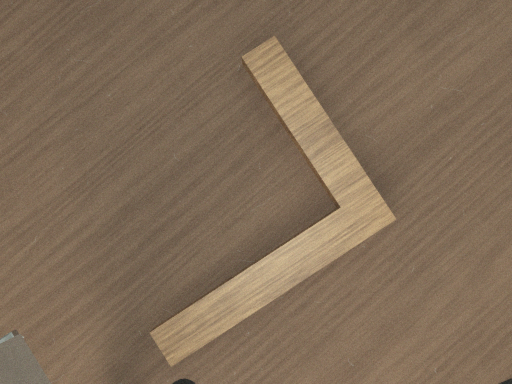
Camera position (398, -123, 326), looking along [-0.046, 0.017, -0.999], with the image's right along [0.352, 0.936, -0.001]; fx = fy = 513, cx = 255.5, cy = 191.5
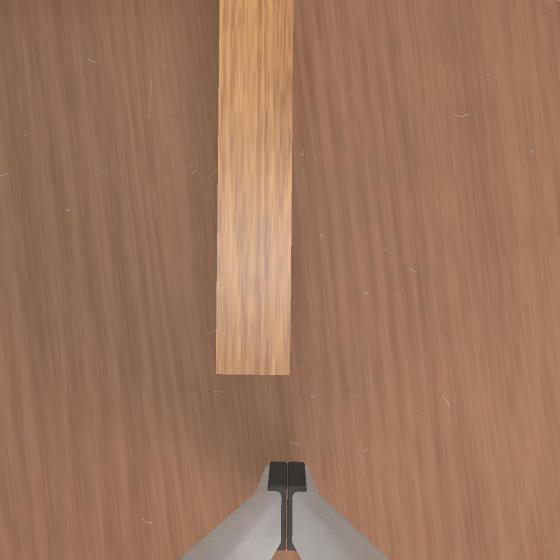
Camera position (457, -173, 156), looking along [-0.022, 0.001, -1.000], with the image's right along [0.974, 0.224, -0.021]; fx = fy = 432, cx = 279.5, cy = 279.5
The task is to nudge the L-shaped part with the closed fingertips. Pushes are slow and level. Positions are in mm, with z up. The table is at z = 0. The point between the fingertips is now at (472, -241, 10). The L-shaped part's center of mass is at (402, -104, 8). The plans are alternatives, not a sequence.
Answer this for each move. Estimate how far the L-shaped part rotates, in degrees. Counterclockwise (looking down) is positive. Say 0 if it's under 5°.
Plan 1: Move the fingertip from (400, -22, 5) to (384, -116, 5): 10
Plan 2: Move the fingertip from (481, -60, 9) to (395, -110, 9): 0
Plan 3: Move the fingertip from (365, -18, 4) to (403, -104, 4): 0
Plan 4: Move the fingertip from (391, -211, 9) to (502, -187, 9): 29
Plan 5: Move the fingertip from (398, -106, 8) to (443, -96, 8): 0
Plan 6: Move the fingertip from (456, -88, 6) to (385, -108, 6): 0
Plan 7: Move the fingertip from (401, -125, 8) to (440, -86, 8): 14
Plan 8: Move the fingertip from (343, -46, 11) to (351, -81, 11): 10
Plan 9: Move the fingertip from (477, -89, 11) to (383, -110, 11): 0
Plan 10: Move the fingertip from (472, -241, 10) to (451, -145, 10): 10
